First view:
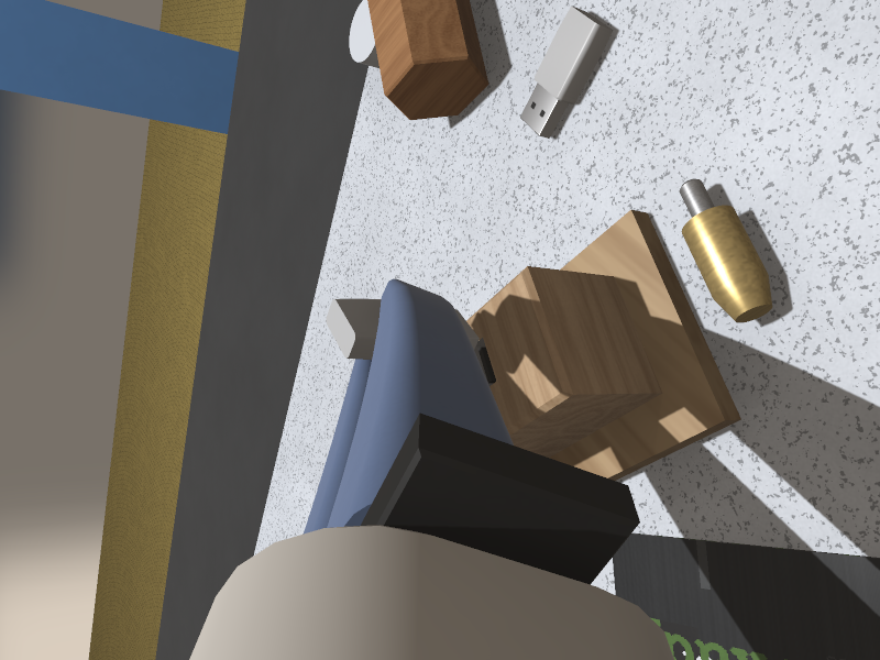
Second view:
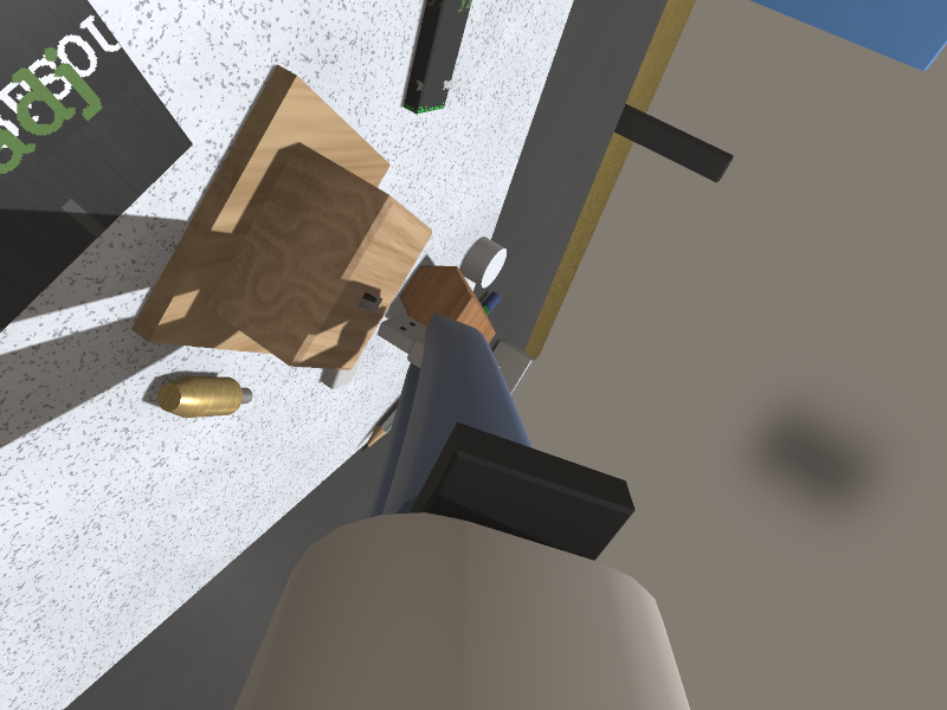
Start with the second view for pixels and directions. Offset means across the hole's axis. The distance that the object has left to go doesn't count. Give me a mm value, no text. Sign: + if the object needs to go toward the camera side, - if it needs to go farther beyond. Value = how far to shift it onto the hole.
7.9
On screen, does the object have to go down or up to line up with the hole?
Up
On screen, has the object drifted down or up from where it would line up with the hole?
Down
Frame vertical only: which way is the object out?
Toward the bottom
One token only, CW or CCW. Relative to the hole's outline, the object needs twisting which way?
CW
